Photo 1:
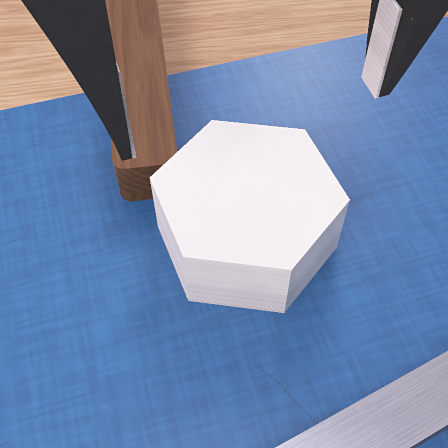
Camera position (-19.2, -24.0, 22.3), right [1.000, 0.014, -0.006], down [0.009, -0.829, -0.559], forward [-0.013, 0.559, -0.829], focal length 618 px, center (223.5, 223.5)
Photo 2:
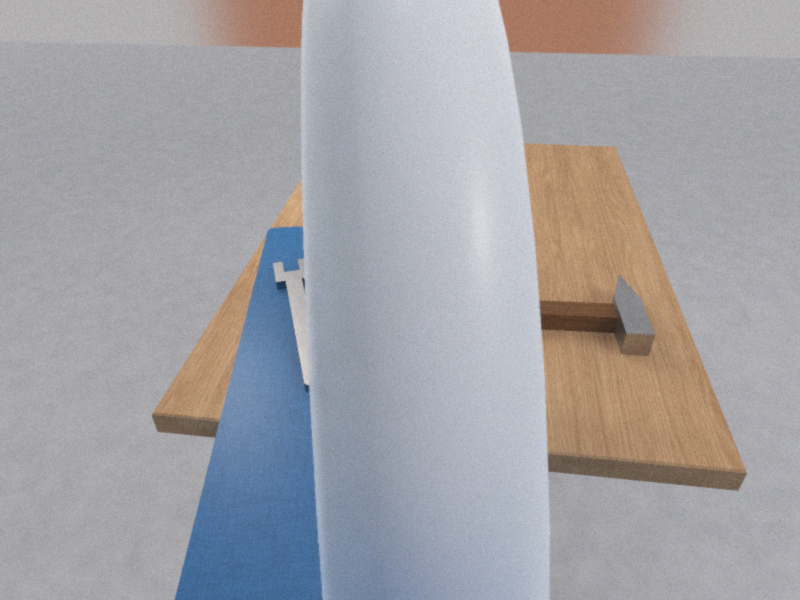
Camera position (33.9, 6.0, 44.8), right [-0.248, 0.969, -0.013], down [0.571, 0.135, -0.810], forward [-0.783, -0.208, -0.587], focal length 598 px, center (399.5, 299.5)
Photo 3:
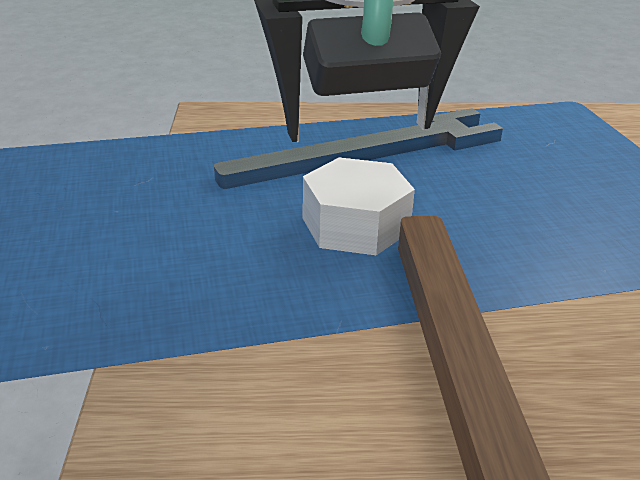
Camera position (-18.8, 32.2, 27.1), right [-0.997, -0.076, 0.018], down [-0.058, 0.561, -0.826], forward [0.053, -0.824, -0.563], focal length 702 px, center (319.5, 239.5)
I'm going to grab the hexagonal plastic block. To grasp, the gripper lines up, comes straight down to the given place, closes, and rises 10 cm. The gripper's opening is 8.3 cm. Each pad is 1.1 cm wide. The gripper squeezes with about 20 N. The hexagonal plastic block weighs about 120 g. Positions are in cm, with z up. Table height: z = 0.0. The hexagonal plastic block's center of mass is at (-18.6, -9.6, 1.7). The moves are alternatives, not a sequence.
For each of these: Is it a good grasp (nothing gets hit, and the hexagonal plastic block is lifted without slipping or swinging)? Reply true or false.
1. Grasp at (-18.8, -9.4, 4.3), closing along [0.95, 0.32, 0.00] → false
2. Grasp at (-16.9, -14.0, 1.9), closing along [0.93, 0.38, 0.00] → false
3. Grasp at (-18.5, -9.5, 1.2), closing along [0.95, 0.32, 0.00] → true
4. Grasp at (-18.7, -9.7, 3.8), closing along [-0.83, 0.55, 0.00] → false
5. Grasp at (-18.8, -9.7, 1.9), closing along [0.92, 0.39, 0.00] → true
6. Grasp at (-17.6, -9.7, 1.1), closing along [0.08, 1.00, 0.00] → true
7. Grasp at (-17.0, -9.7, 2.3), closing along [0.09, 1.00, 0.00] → true
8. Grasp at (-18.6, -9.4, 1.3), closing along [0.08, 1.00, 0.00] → true
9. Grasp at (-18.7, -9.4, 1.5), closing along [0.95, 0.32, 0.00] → true
